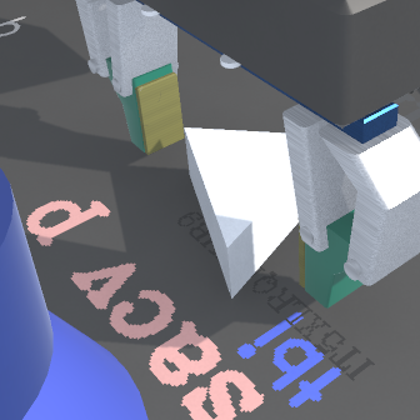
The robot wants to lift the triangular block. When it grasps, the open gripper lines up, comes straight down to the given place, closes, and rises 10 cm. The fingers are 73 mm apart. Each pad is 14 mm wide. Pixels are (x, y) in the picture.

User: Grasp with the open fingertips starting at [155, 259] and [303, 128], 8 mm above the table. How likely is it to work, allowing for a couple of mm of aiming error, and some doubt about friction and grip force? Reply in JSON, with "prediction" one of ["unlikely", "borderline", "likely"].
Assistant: {"prediction": "borderline"}
